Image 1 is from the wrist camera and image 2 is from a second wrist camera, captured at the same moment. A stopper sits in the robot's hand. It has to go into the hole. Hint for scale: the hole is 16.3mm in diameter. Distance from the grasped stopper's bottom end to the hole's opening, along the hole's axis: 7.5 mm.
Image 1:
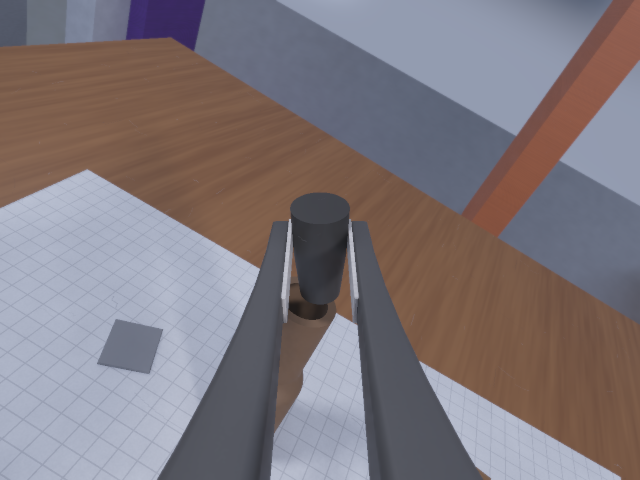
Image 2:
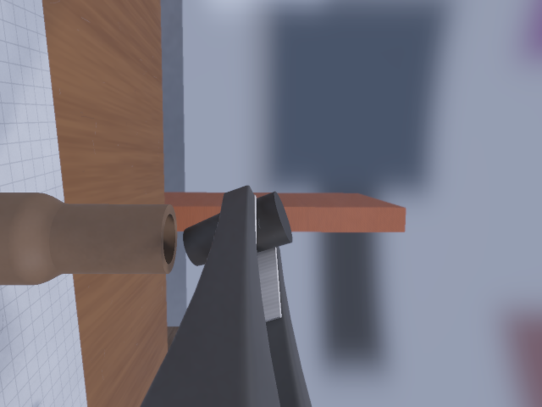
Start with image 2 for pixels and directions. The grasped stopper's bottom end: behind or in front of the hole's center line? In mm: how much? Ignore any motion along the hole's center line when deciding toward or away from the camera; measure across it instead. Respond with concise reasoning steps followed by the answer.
Image 2: leading end at (192, 246), hole at (169, 238)
Image 1: leading end at (320, 290), hole at (305, 300)
Let g be the gap along the axis, d the offset away from image 2's camera, and s the offset downward in image 2
s ≈ 2.6 mm
In image 2 it looks 7.3 mm out along the axis: 0.97 g + 0.23 d = 7.3
In image 1 it looks 5.1 mm out along the axis: 0.74 g + 0.62 d - 0.24 s = 5.1
Solving: g = 7.4 mm, d = 0.3 mm
Answer: 0.3 mm behind

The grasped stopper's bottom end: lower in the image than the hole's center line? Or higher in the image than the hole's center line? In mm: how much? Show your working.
Leading end at (192, 246), hole at (169, 238)
Gap along the axis ≈ 7.5 mm
Pushed straight in, it lands at (169, 246)
Its miss has a component of 8.1 px toward the bottom of the picture
Scale that way ≈ 3.09 px/mm
Offset = 8.1 / 3.09 = 2.6 mm
Answer: 2.6 mm lower

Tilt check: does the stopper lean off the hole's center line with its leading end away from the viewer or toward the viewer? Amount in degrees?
13 degrees away

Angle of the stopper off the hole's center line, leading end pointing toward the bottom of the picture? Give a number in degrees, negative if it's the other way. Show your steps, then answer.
Leading end at (192, 246)
30 mm back along its center line: (278, 218)
If it were straight, that would be at (284, 247)
The difference has a component of 28.2 px toward the top of the picture
At about 3.12 px/mm, that's 28.2 / 3.12 = 9.0 mm
Its back end leans asin(9.0 / 30) = 17° that way, so its leading end points toward the bottom of the picture
Answer: 17

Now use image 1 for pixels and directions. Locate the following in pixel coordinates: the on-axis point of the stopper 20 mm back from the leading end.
(320, 240)

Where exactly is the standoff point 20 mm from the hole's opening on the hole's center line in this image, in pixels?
(328, 258)

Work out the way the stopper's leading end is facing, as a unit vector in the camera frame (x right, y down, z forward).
[0.00, 0.81, 0.59]

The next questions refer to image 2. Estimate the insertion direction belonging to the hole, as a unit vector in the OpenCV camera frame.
[-1.00, -0.01, -0.03]

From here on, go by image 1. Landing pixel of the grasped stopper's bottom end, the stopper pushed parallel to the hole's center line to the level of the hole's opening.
(311, 305)

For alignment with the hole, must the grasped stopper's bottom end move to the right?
No

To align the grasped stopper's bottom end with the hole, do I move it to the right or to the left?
Left

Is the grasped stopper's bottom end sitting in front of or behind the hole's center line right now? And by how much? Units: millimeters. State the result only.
0.6 mm in front
